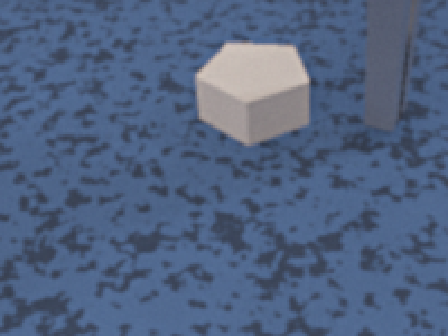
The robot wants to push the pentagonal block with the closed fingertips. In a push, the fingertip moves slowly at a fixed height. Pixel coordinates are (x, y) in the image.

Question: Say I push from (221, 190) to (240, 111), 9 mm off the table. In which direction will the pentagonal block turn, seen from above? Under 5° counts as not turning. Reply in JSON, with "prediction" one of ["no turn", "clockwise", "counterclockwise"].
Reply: {"prediction": "no turn"}
